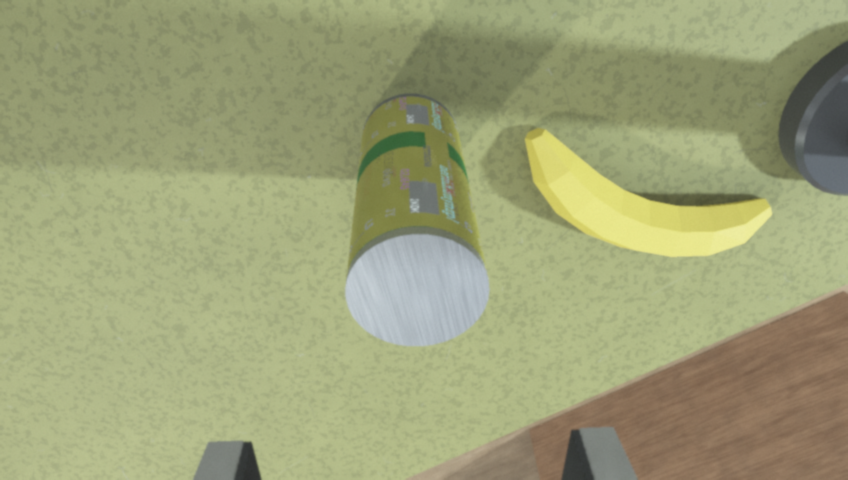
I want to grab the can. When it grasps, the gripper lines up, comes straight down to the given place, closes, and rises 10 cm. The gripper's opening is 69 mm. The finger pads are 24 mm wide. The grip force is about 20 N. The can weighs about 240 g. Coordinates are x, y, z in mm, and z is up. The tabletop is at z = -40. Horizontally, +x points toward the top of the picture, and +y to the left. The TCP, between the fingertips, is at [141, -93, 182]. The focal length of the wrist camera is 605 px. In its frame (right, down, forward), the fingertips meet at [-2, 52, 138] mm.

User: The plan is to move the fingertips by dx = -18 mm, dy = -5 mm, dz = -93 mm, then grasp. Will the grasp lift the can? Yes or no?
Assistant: Yes

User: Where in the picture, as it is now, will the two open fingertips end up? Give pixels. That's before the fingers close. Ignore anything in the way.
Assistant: [328, 282] and [514, 276]

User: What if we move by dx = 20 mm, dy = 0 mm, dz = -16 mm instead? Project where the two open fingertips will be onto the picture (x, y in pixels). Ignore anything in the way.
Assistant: [261, 357] and [558, 348]

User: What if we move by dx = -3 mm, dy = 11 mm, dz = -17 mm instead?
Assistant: [231, 420] and [503, 411]
